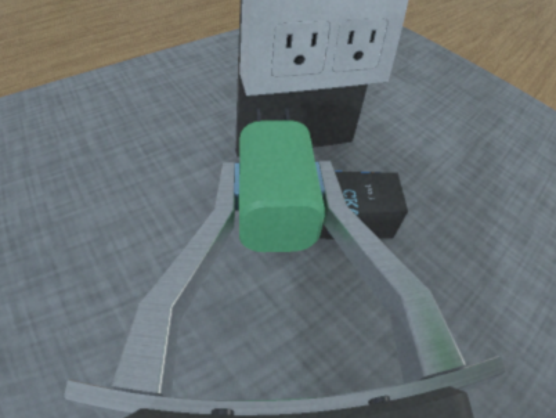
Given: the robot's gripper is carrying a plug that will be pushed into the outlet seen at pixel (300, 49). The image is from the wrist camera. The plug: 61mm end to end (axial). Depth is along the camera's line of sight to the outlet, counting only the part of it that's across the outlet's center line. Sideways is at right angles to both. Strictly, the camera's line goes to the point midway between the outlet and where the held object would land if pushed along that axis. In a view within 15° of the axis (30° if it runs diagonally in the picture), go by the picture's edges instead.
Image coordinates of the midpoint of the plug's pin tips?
(271, 122)
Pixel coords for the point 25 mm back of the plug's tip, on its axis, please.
(275, 159)
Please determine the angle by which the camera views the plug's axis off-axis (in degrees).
38.2°
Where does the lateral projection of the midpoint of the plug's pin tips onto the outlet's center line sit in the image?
(316, 76)
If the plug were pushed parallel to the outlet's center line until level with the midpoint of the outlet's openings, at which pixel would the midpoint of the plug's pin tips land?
(261, 93)
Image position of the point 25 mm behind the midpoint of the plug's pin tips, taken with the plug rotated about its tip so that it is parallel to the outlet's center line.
(285, 161)
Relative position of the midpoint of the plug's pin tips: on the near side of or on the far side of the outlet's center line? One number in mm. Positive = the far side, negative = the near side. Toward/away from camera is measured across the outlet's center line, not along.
14.0
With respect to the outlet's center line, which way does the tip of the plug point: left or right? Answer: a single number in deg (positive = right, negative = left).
8.3
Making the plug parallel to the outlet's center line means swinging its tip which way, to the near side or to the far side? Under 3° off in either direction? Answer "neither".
Near side
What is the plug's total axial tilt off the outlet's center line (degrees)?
11.0°
